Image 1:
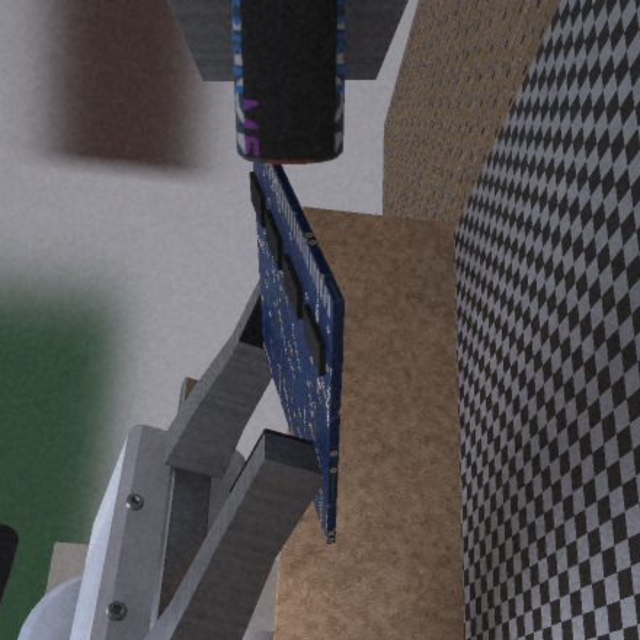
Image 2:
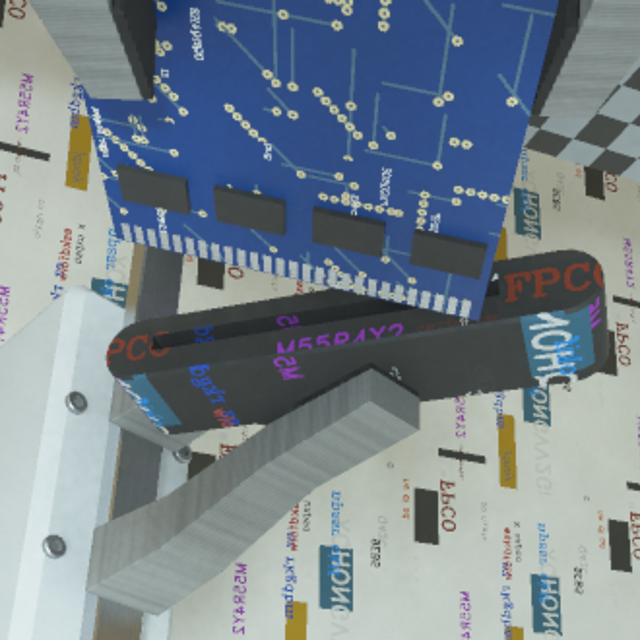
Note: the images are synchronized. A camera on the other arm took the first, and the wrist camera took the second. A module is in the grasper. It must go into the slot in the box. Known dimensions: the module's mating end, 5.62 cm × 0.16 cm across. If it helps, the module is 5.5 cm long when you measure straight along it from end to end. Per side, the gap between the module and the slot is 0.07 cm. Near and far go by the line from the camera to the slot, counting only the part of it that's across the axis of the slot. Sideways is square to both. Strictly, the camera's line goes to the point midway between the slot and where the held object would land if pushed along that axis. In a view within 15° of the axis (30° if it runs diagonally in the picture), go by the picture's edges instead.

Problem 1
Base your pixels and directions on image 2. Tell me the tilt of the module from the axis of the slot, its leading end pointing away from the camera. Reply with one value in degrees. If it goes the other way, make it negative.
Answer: 7
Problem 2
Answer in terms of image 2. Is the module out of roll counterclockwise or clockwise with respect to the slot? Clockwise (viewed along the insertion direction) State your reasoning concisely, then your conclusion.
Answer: Across its leading end, its midline runs from (123, 236) to (474, 316)
Matched to the slot, that would run from (114, 268) to (477, 283)
So it's rolled about 13° clockwise
Answer: clockwise
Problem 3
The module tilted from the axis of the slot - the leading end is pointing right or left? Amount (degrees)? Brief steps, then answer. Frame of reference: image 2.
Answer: Leading end at (295, 275)
30 mm back along its center line: (294, 112)
If it were straight, that would be at (220, 121)
The difference has a component of 70.2 px right
At about 8.16 px/mm, that's 70.2 / 8.16 = 8.6 mm
Its rear end leans asin(8.6 / 30) = 17° that way, so its leading end points left
Answer: left, 17 deg
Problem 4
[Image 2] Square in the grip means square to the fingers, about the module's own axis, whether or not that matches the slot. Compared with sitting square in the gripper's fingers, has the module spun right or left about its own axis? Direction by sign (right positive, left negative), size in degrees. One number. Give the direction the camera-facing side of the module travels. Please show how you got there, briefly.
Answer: Across its leading end, its midline runs from (123, 236) to (474, 316)
Square in the fingers, that would run from (114, 268) to (477, 283)
So it's rolled about 13° left
Answer: -13
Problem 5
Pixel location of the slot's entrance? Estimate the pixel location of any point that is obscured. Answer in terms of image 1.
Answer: (293, 119)
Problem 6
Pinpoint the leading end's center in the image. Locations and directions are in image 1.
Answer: (290, 193)
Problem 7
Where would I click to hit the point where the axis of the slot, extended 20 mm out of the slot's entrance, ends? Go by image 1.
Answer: (294, 252)
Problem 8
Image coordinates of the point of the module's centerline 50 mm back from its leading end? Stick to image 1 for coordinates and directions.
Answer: (295, 417)
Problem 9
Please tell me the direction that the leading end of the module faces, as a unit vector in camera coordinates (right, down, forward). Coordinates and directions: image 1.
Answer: [-0.02, -0.68, -0.73]
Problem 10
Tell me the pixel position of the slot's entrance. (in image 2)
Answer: (316, 316)
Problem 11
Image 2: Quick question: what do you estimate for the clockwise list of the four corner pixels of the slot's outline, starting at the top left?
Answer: (153, 335), (498, 279), (499, 295), (151, 350)
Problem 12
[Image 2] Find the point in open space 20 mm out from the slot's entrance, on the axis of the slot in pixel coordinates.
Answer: (275, 230)
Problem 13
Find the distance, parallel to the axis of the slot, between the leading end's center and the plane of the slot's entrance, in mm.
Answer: 10.7 mm
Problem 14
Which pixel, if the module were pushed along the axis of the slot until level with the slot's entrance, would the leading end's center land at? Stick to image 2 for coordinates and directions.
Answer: (316, 319)
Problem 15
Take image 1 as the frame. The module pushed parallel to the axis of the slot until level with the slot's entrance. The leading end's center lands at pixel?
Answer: (289, 119)
